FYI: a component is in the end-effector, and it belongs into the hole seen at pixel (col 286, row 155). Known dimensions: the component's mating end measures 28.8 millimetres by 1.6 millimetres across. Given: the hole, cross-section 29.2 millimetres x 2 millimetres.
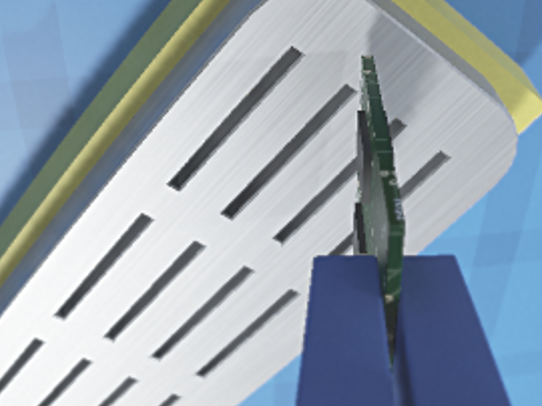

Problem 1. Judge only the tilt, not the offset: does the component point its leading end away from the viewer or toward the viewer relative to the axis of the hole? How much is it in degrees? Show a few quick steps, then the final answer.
Leading end at (363, 146)
30 mm back along its center line: (380, 276)
If it were straight, that would be at (413, 297)
The difference has a component of 25.5 px toward the viewer
At about 5.7 px/mm, that's 25.5 / 5.7 = 4.5 mm
Its back end leans asin(4.5 / 30) = 9° that way, so its leading end points away from the viewer
Answer: 9° away
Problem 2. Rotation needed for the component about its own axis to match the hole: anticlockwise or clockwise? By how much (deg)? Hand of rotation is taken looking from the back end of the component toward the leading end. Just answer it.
41° clockwise
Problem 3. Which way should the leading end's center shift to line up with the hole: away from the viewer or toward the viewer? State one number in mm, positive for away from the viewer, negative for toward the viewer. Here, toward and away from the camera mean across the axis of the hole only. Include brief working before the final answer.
Leading end at (363, 146), hole at (286, 155)
Gap along the axis ≈ 3.9 mm
Pushed straight in, it lands at (358, 130)
Its miss has a component of 4.8 px toward the viewer
Scale that way ≈ 5.32 px/mm
Offset = 4.8 / 5.32 = 0.9 mm
Answer: 0.9
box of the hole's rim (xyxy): [222, 85, 356, 218]
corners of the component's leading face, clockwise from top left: (361, 54), (372, 54), (365, 227), (354, 227)
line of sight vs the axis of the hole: 37°
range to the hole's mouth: 11.7 cm
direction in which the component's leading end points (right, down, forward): [0.00, -0.51, 0.86]
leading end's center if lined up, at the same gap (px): (289, 171)
